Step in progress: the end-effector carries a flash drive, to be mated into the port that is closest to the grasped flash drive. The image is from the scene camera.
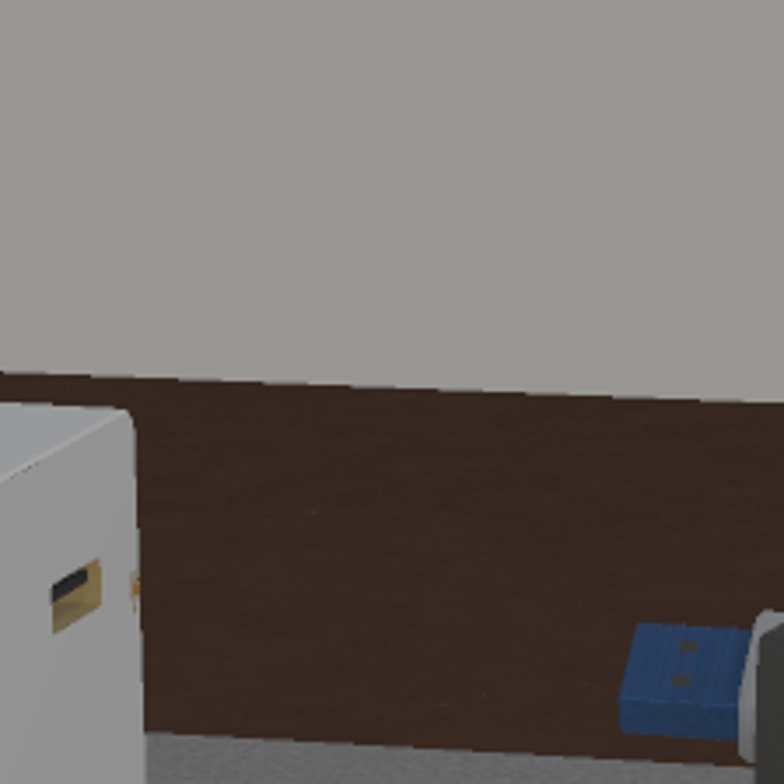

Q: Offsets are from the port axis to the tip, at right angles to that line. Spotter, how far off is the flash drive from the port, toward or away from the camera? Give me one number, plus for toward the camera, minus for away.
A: -2 mm

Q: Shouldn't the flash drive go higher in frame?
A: Yes

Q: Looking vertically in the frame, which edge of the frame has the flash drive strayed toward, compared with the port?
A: The bottom edge

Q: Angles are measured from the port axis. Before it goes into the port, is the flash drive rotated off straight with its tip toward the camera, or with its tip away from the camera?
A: It's rotated with its tip toward the camera.

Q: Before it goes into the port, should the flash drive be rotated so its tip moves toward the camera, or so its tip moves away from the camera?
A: It should be rotated so its tip moves away from the camera.

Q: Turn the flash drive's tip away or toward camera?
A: away
